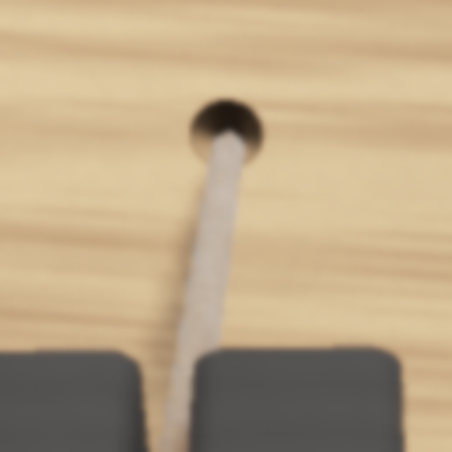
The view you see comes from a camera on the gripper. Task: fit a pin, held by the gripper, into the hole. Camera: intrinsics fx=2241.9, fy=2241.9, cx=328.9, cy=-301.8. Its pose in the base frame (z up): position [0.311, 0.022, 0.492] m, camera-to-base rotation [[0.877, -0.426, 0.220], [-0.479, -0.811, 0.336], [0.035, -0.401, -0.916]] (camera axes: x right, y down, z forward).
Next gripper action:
It's lined up and straight, so push it straight in.
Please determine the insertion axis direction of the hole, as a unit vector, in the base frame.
[0.28, 0.44, -0.85]
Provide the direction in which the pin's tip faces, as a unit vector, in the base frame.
[0.29, 0.44, -0.85]
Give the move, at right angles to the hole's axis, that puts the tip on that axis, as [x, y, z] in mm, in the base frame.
[-0.6, -0.4, -0.4]
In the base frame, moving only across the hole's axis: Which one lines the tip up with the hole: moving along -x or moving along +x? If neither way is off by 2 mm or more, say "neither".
neither
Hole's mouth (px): [226, 134]
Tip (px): [230, 134]
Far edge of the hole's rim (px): [221, 170]
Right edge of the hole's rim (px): [264, 140]
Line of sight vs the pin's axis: 19.4°
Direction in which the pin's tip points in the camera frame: [0.01, -0.14, 0.99]
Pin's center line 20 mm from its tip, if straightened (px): [212, 262]
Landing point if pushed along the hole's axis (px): [232, 122]
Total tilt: 0.3°
